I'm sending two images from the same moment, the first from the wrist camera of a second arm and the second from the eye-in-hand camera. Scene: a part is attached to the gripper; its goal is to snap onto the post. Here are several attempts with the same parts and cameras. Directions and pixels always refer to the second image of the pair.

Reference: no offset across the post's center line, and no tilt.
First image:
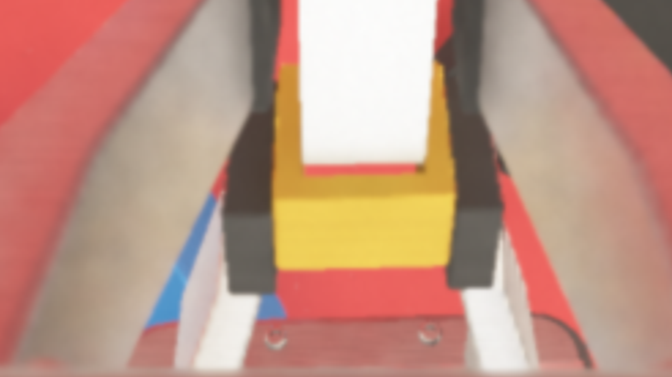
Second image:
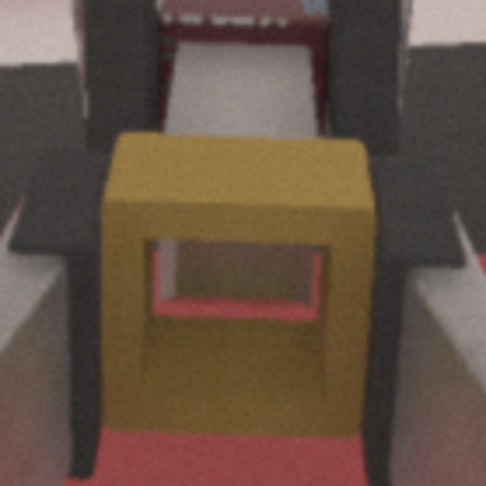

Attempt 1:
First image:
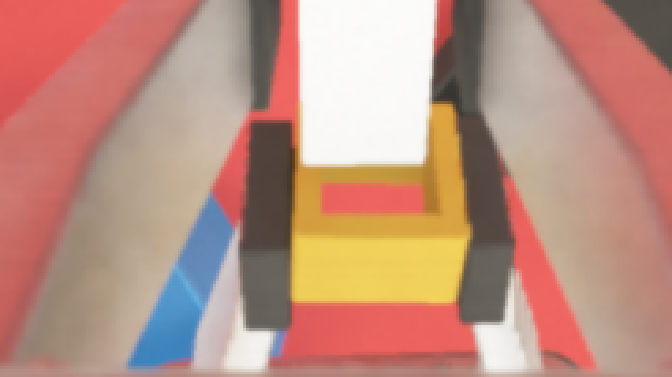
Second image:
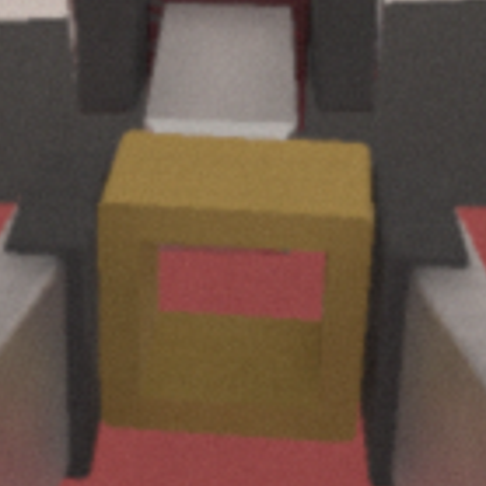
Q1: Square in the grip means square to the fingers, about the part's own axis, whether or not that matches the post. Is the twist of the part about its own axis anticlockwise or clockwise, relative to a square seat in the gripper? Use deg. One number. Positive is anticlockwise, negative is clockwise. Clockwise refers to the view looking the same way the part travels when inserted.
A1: 0
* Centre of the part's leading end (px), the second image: [242, 244]
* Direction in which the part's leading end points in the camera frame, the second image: [0.07, -0.41, 0.91]
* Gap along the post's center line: 10 mm

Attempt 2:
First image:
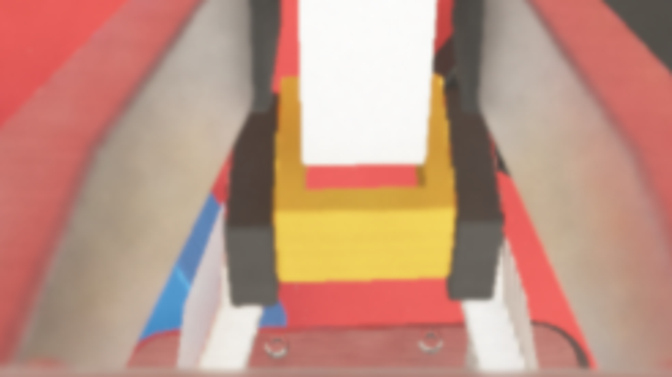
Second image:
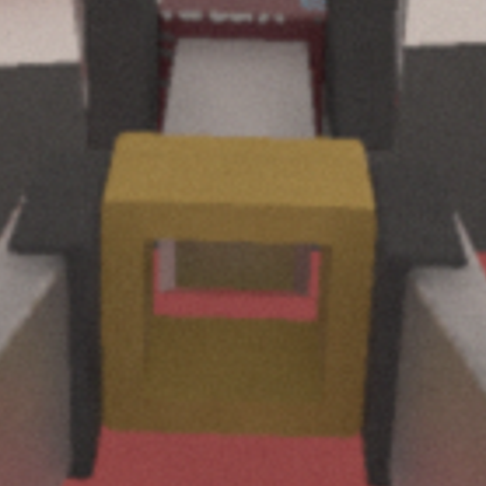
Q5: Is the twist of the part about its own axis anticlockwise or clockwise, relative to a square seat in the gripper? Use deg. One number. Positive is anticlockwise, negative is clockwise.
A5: 0
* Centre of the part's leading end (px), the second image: [236, 245]
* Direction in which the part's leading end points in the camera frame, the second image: [0.01, -0.39, 0.92]
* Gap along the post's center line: 3 mm

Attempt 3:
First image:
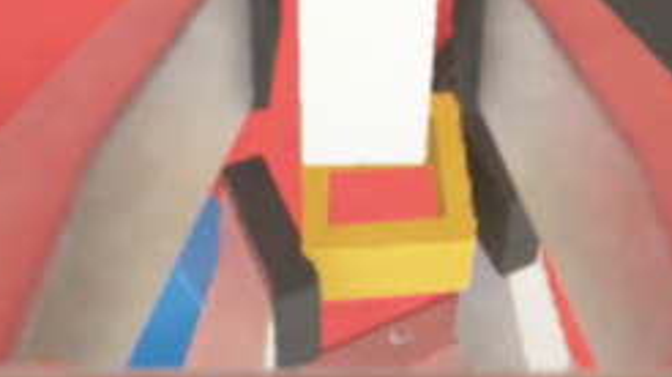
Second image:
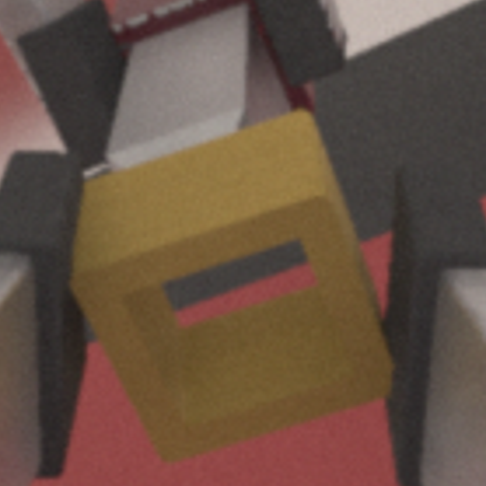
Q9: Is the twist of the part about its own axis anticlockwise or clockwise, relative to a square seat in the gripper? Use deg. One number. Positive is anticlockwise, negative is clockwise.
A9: 21
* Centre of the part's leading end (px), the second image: [230, 241]
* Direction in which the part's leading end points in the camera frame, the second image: [-0.06, -0.50, 0.86]
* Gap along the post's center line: 11 mm

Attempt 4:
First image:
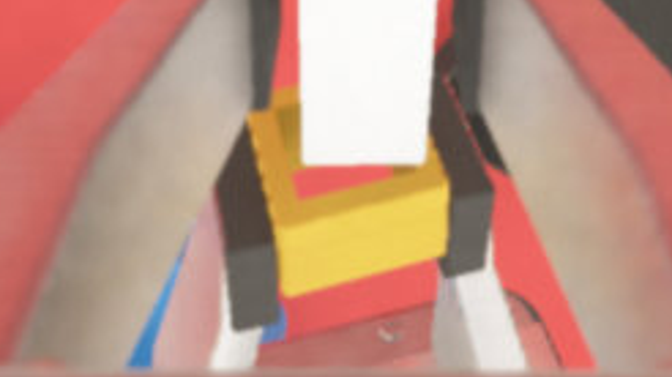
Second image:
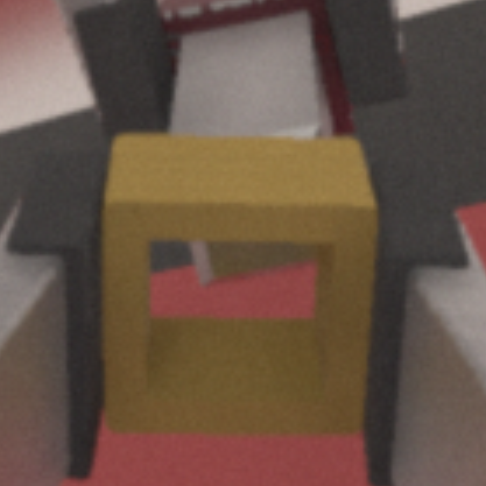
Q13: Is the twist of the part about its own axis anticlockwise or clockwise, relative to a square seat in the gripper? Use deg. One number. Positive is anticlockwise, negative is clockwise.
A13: 0
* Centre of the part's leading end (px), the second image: [234, 245]
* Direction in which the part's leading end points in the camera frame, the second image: [-0.02, -0.39, 0.92]
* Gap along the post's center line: 4 mm

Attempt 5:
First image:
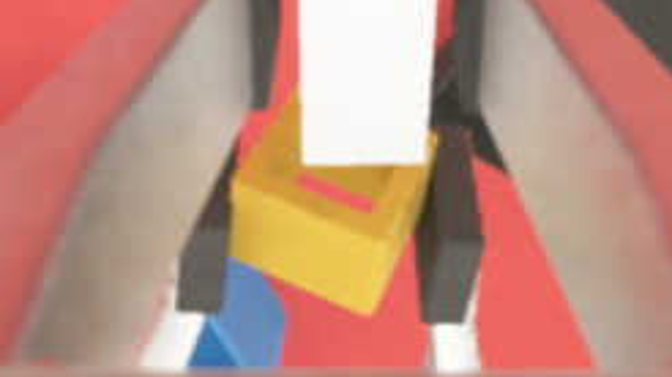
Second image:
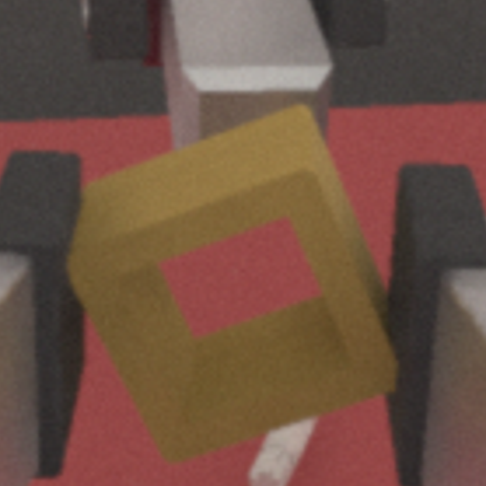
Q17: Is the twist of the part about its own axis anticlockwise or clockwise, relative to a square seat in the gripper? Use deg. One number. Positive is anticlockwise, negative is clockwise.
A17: 24
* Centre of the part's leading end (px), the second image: [238, 245]
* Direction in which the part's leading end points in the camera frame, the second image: [0.02, -0.39, 0.92]
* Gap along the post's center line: 14 mm
